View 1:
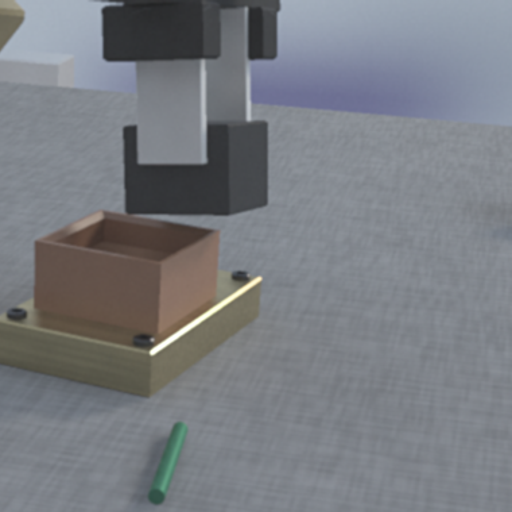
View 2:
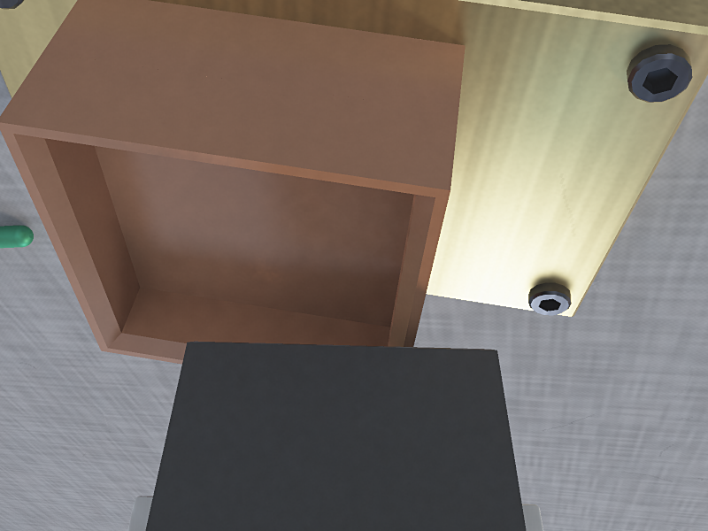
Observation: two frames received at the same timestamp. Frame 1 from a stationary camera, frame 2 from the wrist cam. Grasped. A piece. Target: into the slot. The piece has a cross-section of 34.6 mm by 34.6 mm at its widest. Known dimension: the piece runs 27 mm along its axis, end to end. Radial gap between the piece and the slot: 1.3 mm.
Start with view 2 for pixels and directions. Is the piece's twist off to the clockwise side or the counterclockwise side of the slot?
counterclockwise
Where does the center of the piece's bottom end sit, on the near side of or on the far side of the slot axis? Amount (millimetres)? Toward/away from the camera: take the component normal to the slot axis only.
15 mm to the far side
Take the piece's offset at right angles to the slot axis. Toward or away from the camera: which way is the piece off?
Away from the camera
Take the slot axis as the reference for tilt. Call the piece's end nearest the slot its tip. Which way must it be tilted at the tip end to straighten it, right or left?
right
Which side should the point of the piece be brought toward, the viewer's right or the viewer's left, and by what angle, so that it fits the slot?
The viewer's right, 7°
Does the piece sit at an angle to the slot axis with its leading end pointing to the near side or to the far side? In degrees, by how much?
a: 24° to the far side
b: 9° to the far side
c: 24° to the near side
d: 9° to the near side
b
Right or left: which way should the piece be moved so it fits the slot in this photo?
left
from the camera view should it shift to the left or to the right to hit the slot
to the left
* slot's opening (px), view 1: (129, 235)
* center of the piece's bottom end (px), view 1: (198, 210)
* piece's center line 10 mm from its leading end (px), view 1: (197, 178)
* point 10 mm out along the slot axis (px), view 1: (130, 203)
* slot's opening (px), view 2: (238, 288)
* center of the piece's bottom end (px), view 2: (340, 425)
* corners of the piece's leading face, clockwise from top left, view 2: (194, 341), (489, 349), (452, 489), (224, 484)
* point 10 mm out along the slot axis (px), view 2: (215, 361)
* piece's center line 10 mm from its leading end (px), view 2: (338, 497)
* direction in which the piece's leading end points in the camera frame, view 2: [0.01, -0.72, 0.70]
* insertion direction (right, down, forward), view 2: [0.15, -0.79, 0.59]
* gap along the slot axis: 7 mm
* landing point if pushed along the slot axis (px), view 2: (349, 375)
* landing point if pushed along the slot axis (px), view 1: (196, 233)
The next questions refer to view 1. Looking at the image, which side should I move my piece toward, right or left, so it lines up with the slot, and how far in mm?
Left, 21 mm
